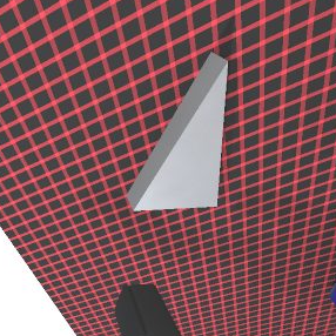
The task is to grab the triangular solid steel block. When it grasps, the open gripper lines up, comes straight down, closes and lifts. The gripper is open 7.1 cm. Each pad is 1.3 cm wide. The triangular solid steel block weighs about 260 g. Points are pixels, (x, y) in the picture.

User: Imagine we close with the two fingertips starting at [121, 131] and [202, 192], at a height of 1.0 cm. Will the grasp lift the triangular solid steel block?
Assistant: No
